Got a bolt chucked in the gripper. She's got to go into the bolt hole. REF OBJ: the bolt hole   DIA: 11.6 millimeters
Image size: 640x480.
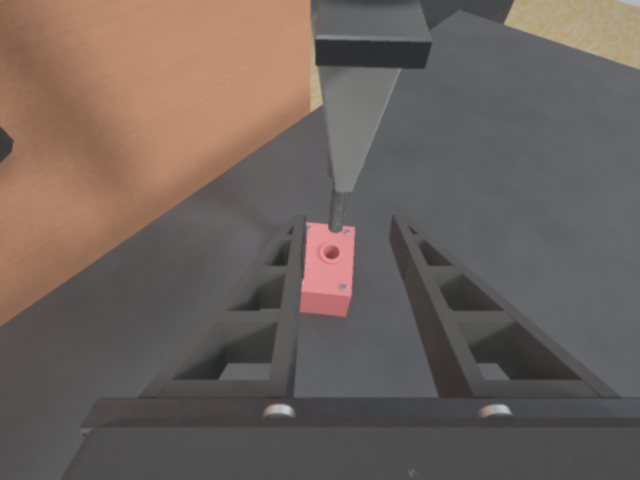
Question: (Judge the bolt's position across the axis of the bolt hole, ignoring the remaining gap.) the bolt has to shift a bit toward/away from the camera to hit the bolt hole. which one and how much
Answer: toward, 4.2 mm

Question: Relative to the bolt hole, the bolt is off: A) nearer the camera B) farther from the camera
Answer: B

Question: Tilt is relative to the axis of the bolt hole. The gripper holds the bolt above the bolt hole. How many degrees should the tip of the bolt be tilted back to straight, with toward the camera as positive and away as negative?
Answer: -4°

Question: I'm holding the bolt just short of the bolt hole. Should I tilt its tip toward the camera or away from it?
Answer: Away from the camera.

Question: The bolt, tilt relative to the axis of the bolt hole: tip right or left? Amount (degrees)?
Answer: left, 2°
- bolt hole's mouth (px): (331, 252)
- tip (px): (335, 227)
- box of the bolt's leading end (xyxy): [327, 222, 342, 233]
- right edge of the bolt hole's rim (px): (339, 253)
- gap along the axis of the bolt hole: 23.5 mm
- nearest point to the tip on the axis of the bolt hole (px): (333, 233)
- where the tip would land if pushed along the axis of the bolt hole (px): (333, 247)
